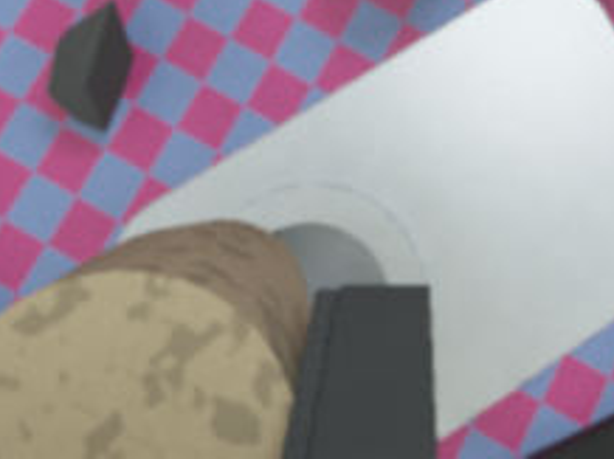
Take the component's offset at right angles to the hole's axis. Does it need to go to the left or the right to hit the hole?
right

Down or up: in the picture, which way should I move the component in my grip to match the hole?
down

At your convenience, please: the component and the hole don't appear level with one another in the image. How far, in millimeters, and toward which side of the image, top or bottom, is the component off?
Toward the top, 12 mm

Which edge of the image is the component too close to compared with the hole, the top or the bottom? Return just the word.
top

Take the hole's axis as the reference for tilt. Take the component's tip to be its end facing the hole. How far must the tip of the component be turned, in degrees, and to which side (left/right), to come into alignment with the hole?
4.2 degrees, right
